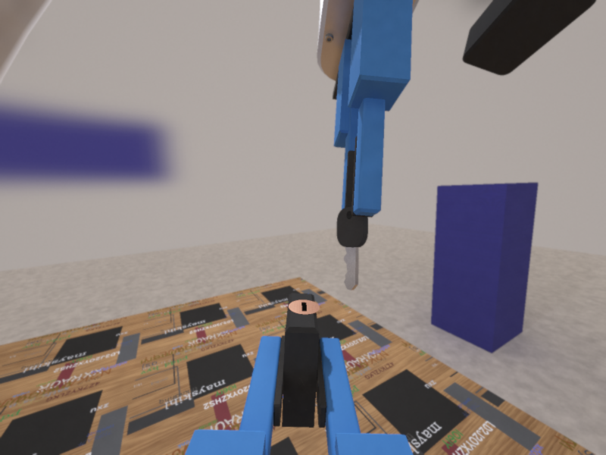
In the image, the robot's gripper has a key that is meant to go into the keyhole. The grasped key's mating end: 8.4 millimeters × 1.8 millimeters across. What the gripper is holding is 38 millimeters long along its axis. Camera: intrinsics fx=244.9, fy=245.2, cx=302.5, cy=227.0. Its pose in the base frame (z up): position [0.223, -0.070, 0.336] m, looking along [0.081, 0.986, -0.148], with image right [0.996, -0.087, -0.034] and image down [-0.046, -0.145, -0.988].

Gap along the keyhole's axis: 8.2 mm
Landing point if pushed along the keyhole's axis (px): (349, 306)
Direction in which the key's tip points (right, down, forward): [-0.02, 1.00, -0.04]
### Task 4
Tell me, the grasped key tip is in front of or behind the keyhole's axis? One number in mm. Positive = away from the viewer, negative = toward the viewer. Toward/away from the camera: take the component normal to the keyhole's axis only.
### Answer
4.8
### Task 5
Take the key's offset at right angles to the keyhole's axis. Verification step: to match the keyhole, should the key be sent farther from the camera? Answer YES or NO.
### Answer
NO
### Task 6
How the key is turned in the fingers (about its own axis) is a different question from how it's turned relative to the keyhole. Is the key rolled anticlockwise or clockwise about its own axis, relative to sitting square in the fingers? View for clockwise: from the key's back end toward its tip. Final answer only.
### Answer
Anticlockwise
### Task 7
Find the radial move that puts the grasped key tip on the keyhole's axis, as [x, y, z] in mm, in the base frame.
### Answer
[-21.3, -0.4, 1.6]
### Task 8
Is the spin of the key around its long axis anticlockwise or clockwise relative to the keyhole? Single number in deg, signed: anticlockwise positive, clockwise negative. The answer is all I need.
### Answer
28.5
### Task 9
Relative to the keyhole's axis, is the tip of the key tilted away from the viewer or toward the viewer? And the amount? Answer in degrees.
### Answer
Toward, 10.3°
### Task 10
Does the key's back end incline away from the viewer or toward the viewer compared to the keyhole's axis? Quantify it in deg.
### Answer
Away, 10.3°
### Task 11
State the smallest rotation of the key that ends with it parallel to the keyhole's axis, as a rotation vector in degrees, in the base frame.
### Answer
[11, 0, -1]
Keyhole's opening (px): (304, 306)
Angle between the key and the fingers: 5.0°
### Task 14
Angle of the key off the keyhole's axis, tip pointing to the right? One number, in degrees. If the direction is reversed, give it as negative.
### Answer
2.3
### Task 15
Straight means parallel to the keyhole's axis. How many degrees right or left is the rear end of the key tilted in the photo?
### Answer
2.3° left.
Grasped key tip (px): (350, 289)
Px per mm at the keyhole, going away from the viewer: 1.0
